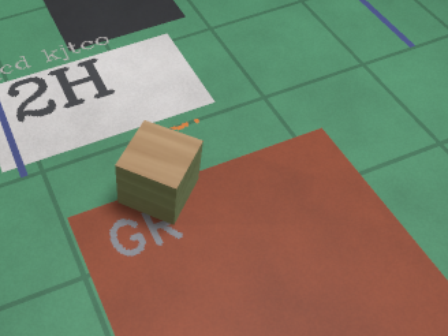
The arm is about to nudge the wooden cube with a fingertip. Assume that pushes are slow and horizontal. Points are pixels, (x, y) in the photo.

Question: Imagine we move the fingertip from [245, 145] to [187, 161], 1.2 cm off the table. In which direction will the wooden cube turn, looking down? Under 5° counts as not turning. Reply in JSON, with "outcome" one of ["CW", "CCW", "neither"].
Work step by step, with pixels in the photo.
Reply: In the photo, it goes mostly left.
The center of mass is at [159, 172].
The push's line passes through the center of mass.
Pushing left, through the center of mass, slides it with almost no turn.
Answer: {"outcome": "neither"}
